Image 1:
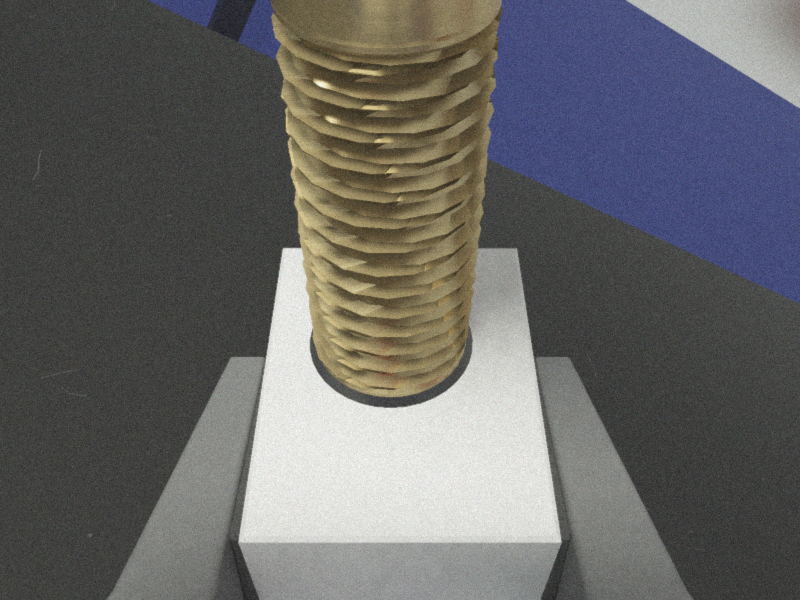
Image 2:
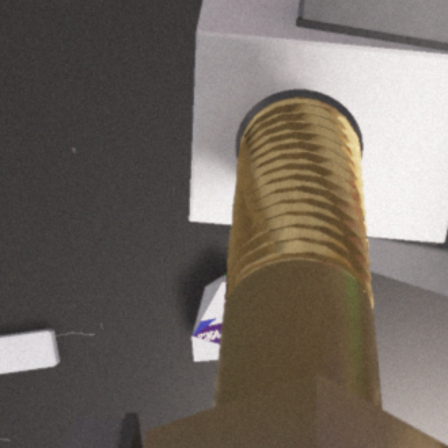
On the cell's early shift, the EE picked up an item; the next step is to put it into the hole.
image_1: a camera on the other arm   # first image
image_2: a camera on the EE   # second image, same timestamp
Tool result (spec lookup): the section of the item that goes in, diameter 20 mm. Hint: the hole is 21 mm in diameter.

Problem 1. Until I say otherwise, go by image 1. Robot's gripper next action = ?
It's lined up and straight, so push it straight in.
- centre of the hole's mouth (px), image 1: [391, 339]
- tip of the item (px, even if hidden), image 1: [391, 337]
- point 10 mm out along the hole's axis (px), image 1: [390, 286]
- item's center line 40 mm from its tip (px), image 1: [387, 51]
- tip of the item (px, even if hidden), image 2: [299, 150]
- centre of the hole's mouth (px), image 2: [299, 149]
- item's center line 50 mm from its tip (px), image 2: [298, 341]
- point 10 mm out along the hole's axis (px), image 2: [299, 179]
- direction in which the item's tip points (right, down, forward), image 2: [0.00, -0.62, 0.78]
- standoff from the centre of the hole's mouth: 0.5 mm
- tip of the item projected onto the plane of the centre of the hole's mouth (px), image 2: [299, 149]
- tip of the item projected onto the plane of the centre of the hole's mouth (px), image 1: [391, 339]
